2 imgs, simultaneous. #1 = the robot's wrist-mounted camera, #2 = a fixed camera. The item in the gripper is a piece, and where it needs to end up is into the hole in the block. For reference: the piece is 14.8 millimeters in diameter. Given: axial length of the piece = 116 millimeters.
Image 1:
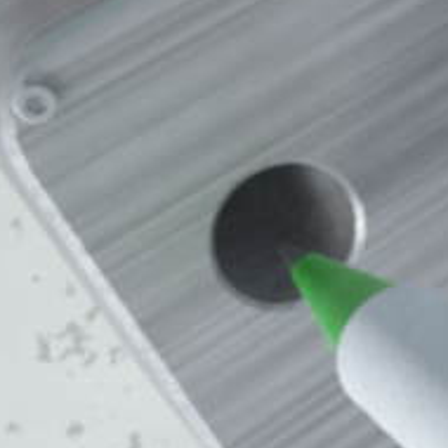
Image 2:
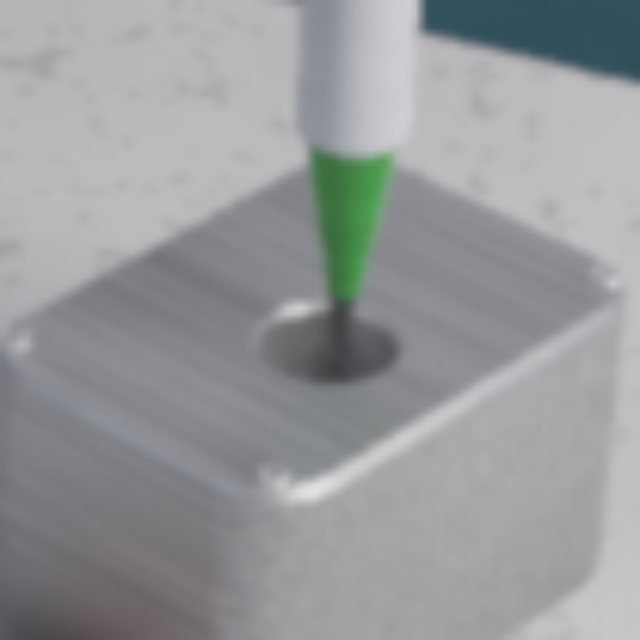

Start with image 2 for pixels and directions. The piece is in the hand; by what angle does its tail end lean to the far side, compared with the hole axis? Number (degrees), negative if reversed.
0
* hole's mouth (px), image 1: (289, 236)
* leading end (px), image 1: (284, 249)
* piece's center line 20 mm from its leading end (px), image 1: (351, 305)
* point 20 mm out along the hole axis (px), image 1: (356, 291)
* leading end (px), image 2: (340, 342)
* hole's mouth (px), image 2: (327, 343)
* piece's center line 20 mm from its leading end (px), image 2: (347, 214)
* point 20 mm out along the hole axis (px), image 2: (334, 214)
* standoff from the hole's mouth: 0.2 mm
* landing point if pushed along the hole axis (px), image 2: (340, 343)
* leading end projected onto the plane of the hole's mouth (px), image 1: (284, 248)
